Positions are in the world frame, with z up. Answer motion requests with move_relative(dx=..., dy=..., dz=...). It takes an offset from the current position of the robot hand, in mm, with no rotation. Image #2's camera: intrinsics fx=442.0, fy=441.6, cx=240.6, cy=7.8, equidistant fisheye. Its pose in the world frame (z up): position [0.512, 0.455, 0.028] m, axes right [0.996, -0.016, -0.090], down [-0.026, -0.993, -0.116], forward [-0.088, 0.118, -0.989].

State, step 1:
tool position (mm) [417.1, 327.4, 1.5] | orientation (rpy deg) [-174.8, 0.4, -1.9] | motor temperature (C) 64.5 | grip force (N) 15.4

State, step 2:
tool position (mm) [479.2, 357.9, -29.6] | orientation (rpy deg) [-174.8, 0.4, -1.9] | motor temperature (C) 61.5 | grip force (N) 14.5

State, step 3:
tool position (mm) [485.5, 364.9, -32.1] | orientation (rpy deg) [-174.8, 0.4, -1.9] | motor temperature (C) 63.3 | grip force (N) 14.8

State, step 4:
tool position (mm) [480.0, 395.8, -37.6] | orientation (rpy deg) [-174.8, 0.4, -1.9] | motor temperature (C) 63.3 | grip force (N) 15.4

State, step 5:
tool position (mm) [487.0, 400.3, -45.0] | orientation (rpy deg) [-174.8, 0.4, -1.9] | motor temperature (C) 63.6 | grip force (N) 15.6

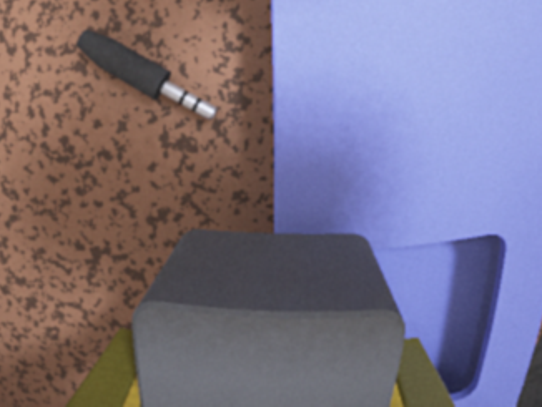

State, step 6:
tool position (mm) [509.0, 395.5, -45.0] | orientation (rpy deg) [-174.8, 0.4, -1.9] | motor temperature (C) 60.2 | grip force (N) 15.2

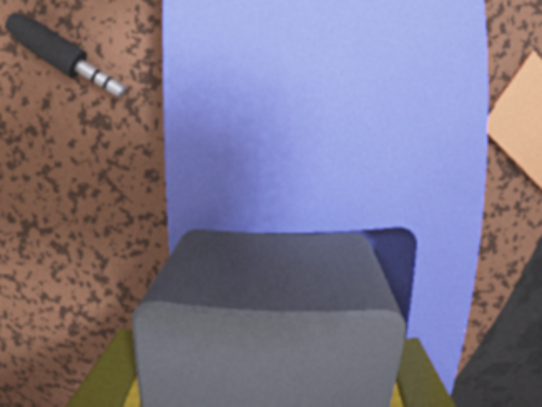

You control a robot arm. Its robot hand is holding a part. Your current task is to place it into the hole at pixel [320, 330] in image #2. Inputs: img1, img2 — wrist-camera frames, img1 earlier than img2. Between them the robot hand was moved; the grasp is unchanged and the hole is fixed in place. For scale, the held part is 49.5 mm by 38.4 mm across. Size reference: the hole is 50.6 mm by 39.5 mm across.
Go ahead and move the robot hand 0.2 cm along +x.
move_relative(dx=2.0, dy=0.0, dz=0.0)

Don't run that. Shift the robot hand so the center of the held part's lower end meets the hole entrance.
move_relative(dx=10.8, dy=-1.9, dz=-2.9)

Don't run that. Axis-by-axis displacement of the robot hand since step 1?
[91.9, 68.1, -46.5]
